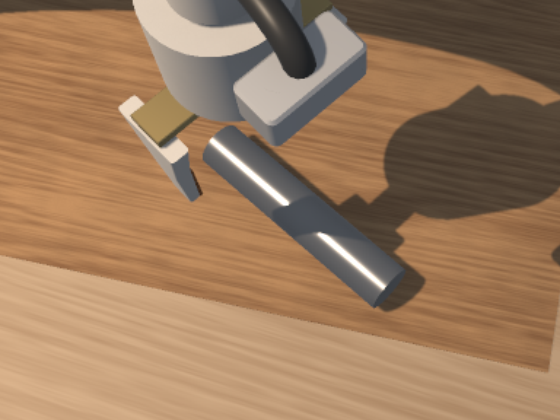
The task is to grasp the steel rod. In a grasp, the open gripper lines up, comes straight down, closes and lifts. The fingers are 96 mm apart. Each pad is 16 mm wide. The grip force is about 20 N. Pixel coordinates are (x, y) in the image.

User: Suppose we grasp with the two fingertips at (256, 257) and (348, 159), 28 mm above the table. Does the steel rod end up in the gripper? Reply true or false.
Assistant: false
